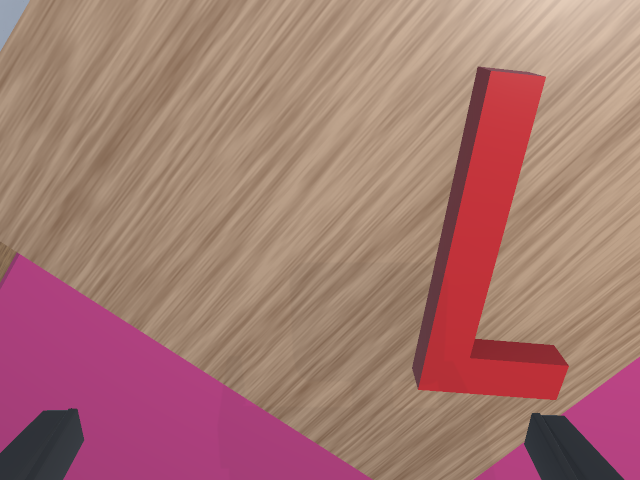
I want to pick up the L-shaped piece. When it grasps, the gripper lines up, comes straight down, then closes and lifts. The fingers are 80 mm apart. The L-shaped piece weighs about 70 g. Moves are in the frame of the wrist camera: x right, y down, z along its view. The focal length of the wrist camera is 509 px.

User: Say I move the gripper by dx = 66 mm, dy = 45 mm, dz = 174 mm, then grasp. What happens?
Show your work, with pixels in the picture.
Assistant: Open fingertips: (365, 389) and (518, 390)
Their height above the table: 11 mm
Way in: a finger hits the L-shaped piece at (526, 393).
Answer: A finger hits the L-shaped piece on the way in.
